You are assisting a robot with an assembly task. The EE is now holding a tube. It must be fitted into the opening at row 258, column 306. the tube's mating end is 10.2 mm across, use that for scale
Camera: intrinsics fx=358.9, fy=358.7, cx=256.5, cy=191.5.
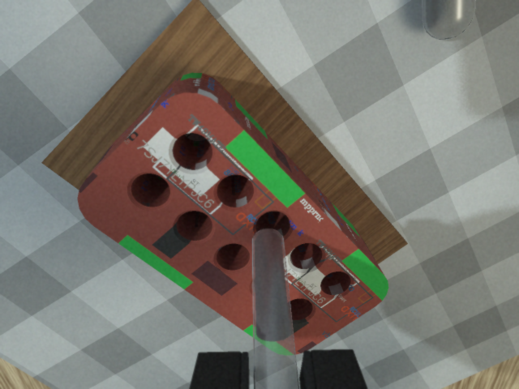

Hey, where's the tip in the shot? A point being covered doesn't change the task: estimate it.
(267,238)
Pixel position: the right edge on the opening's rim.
(322,253)
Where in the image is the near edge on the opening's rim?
(303,245)
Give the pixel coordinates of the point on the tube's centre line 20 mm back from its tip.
(270,290)
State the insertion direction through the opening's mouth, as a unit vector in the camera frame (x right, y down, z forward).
[-0.09, -0.47, 0.88]
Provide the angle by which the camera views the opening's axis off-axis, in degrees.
41
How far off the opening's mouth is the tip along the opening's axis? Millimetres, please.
2.8 mm
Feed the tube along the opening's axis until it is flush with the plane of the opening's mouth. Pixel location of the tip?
(266,233)
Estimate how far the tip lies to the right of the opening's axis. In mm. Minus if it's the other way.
-10.9
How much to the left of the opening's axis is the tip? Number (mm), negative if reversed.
10.9
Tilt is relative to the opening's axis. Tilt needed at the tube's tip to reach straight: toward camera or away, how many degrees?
Away, 10°
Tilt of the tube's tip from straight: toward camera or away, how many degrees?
Toward, 10°
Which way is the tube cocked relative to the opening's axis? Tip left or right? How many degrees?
7° right
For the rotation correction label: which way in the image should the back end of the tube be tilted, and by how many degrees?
Right, 7°
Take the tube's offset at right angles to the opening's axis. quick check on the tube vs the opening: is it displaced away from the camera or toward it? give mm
toward the camera, 14.4 mm
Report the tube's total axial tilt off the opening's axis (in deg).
12
